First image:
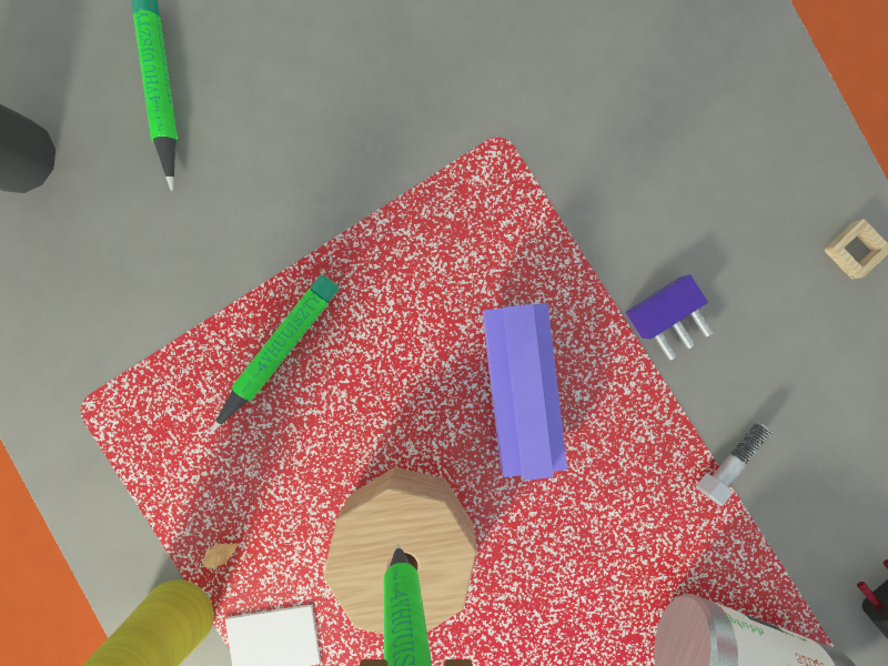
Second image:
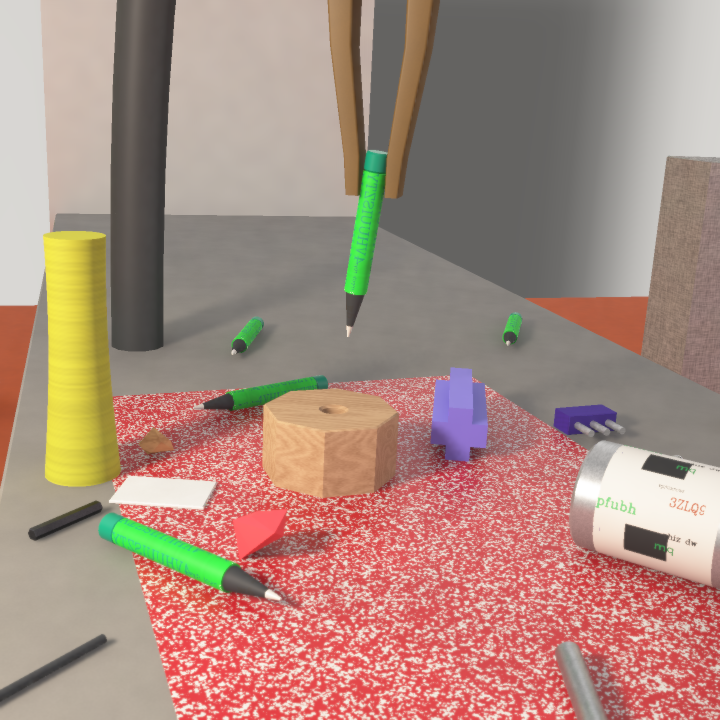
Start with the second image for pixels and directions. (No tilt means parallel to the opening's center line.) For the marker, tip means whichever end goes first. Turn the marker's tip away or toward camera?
toward
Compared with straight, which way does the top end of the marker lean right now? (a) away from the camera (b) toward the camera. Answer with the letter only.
b
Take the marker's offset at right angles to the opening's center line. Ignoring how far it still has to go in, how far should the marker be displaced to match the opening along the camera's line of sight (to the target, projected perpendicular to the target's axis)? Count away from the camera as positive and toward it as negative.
-25.9 mm
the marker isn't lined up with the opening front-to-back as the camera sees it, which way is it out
back, away from the camera
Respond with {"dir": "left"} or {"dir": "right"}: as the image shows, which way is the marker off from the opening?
{"dir": "right"}
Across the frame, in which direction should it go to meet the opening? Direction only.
left
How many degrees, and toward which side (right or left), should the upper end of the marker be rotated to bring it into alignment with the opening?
7° to the left
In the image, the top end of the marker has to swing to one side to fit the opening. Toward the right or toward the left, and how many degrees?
Toward the left, 7°
